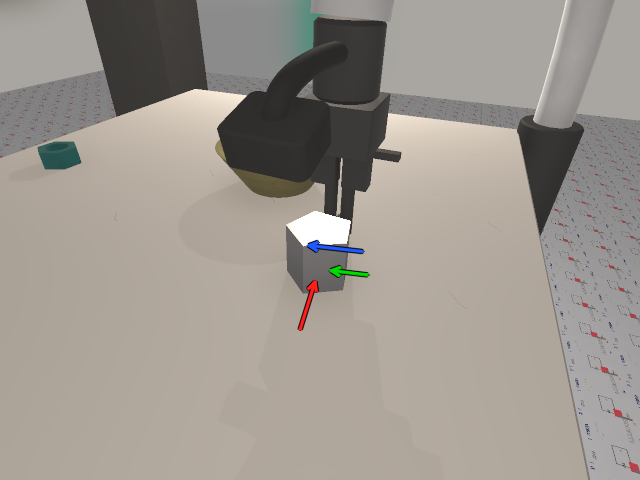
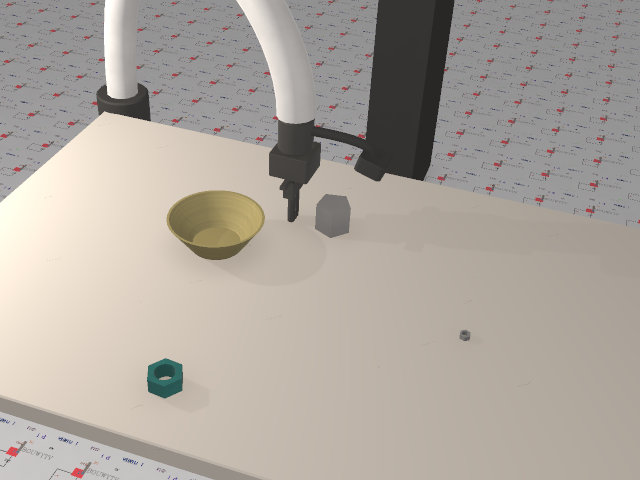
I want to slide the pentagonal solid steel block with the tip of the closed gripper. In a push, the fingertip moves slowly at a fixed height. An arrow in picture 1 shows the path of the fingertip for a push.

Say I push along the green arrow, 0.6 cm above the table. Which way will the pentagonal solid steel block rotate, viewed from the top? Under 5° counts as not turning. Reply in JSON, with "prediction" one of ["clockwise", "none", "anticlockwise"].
{"prediction": "none"}
